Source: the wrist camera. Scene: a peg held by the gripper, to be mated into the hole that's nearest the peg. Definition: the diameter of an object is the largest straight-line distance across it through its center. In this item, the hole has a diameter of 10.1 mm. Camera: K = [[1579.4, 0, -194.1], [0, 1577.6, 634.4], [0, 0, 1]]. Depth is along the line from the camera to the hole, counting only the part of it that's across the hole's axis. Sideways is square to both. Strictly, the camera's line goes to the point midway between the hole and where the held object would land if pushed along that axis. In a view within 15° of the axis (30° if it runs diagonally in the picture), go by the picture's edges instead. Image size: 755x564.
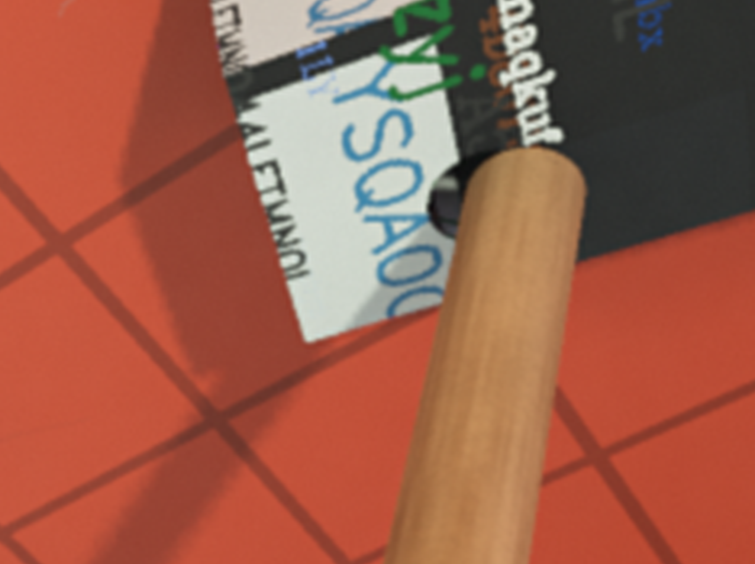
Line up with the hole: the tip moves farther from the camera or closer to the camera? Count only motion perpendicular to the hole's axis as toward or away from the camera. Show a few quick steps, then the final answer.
Tip at [525, 192], hole at [483, 196]
Gap along the axis ≈ 4.4 mm
Pushed straight in, it lands at [515, 165]
Its miss has a component of 17.1 px closer to the camera
Scale that way ≈ 8.65 px/mm
Offset = 17.1 / 8.65 = 2.0 mm
So: farther
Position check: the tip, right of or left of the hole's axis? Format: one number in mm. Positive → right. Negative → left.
+3.4
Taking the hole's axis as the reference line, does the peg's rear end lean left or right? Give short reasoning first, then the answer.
Tip at [525, 192]
30 mm back along its center line: [483, 411]
If it were straight, that would be at [605, 411]
The difference has a component of 114.5 px left
At about 14.06 px/mm, that's 114.5 / 14.06 = 8.1 mm
Its rear end leans asin(8.1 / 30) = 16° that way, so its tip points right
So: left
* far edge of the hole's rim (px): [497, 236]
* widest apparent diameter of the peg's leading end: 108 px
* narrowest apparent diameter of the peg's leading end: 84 px
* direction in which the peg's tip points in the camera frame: [0.37, -0.74, 0.56]
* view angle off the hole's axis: 37 deg
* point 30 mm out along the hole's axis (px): [553, 406]
